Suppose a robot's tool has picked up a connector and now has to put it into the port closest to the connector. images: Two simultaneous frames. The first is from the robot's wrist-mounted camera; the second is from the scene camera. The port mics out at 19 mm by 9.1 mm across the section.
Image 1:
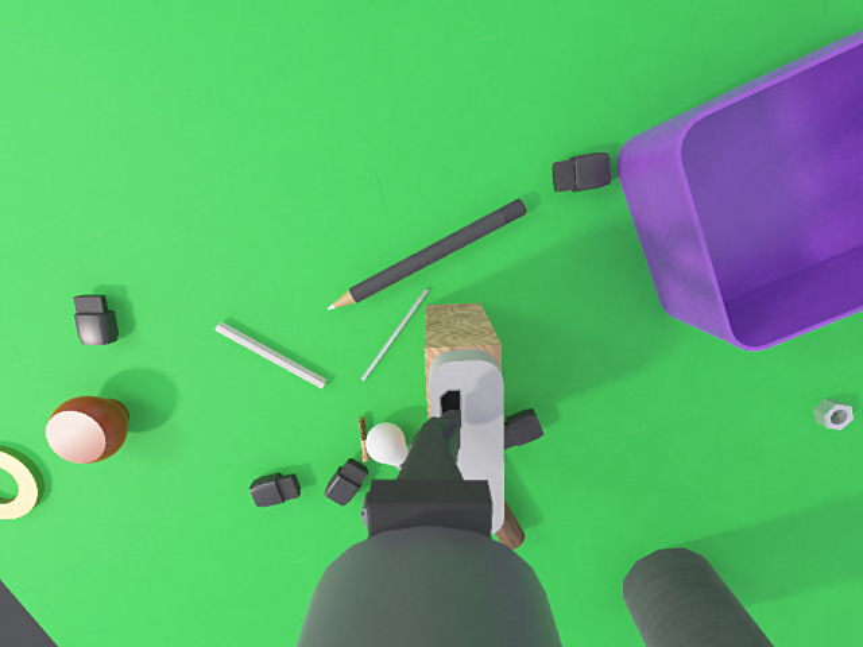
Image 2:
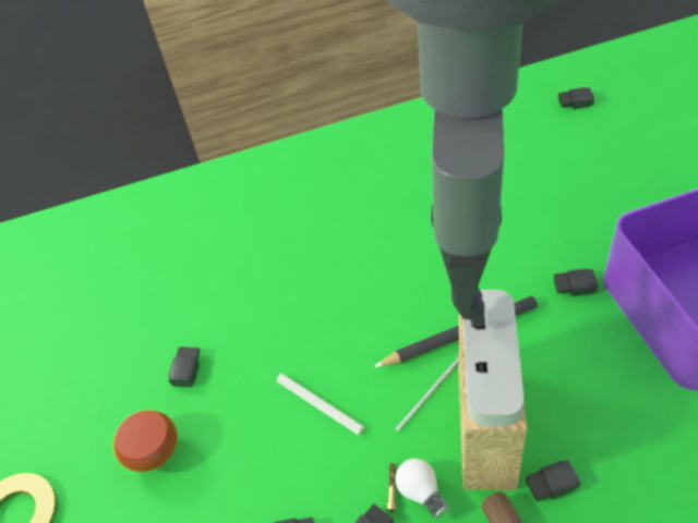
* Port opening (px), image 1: [451, 409]
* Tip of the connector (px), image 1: [451, 427]
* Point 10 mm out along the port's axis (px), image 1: [452, 419]
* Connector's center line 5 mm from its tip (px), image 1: [448, 433]
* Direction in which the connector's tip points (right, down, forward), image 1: [0.37, -0.25, 0.90]
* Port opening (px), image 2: [478, 318]
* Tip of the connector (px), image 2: [478, 315]
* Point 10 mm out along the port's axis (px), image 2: [478, 309]
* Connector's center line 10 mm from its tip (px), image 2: [473, 307]
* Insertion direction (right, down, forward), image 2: [0.10, 0.63, 0.77]
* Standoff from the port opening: 10 mm
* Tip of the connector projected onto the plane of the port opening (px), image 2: [478, 323]
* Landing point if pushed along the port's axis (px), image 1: [450, 417]

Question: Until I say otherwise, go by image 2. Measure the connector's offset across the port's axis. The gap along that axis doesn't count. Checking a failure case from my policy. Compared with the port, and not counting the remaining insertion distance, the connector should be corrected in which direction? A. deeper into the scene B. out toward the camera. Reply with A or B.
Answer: A

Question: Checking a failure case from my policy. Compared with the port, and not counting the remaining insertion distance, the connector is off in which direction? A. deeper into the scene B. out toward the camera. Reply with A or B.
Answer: B
